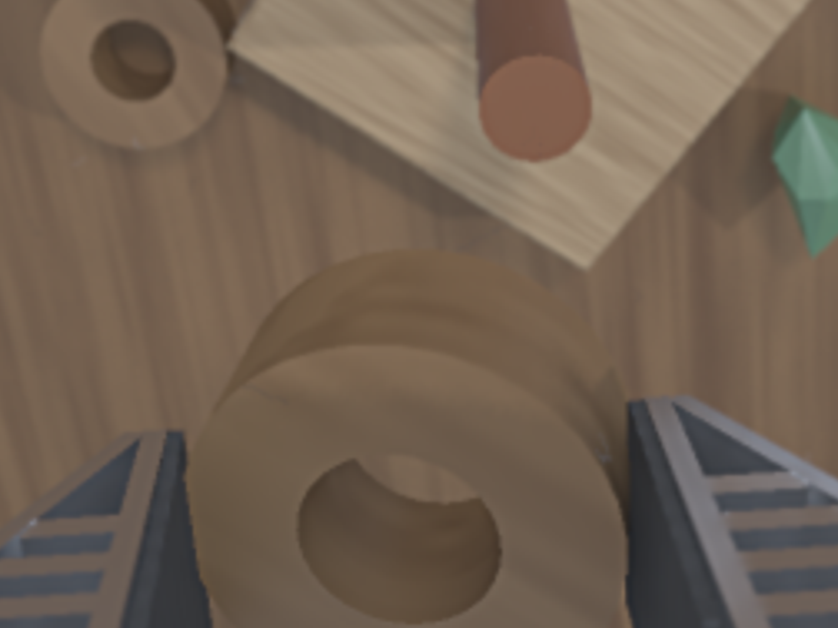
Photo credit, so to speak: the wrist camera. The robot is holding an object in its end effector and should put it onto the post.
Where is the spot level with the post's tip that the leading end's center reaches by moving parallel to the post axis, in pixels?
(440, 108)

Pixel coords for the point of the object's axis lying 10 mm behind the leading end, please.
(406, 510)

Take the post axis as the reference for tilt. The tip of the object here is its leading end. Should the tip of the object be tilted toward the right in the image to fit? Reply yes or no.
no

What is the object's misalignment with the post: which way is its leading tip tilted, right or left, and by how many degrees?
Right, 8 degrees

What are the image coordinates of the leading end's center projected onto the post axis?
(581, 430)

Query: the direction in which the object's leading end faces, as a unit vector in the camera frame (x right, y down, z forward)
[0.21, -0.43, 0.88]

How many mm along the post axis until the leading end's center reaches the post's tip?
64.3 mm

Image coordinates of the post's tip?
(535, 109)

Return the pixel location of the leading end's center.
(431, 426)

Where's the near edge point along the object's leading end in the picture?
(417, 247)

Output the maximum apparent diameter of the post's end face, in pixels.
114

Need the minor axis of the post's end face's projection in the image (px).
106
